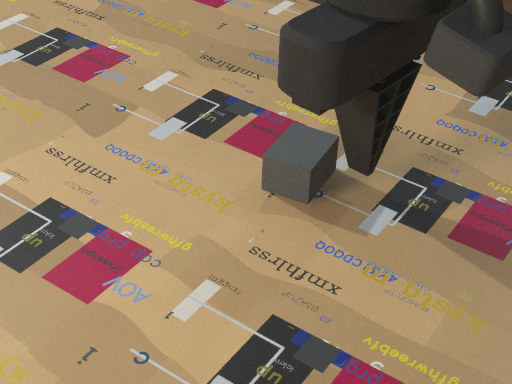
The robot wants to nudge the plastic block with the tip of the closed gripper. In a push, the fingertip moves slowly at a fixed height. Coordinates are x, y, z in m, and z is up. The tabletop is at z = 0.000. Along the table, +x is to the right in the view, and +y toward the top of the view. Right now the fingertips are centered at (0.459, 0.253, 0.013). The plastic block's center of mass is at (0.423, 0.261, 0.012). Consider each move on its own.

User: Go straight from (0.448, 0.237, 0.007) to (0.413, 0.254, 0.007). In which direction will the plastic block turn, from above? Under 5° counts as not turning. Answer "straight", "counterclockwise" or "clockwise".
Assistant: clockwise

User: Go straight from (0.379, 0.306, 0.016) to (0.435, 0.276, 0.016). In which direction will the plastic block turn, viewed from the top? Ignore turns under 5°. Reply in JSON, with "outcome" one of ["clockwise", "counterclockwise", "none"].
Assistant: {"outcome": "clockwise"}

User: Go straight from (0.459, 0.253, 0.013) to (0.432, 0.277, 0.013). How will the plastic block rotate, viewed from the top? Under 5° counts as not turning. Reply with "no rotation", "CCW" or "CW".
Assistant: CCW

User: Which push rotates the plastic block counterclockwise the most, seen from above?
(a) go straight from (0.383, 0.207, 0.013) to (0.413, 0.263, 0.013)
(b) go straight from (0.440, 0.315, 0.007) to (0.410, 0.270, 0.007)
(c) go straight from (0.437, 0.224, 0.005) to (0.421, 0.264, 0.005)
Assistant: (b)

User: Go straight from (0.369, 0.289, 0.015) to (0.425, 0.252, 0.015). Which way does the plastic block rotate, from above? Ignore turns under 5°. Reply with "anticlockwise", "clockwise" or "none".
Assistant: anticlockwise

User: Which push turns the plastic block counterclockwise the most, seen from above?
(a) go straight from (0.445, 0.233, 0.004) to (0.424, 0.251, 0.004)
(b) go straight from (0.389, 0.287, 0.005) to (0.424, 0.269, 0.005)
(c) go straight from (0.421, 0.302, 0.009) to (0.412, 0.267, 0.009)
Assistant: (c)
